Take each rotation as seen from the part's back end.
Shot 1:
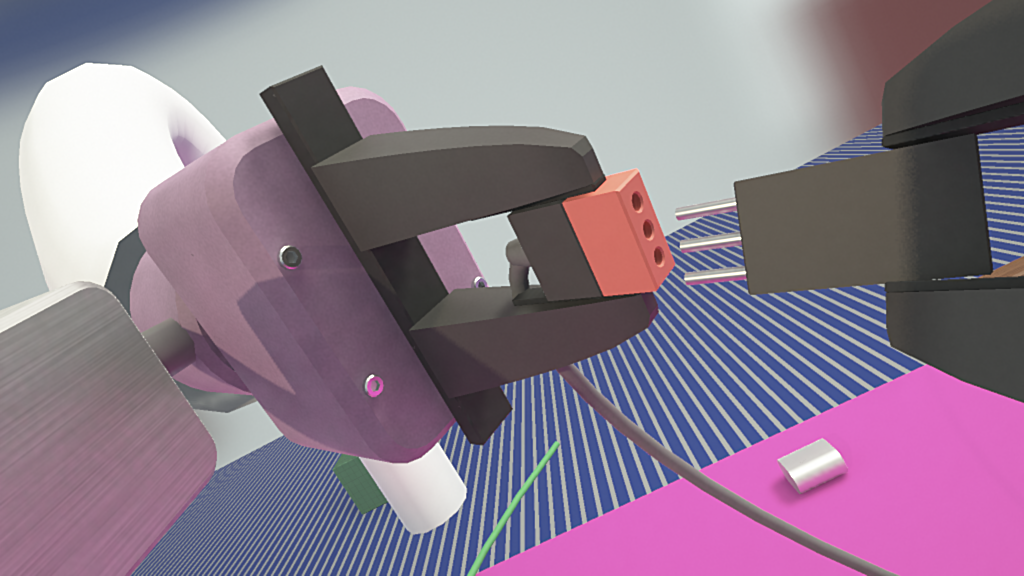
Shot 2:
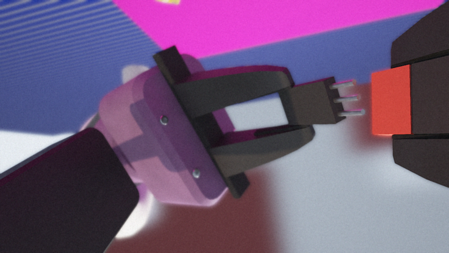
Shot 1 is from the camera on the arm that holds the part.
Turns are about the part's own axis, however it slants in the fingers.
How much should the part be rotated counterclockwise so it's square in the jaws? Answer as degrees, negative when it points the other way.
-10

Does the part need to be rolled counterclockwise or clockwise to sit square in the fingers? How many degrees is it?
clockwise, 10°

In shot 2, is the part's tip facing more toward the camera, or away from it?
toward
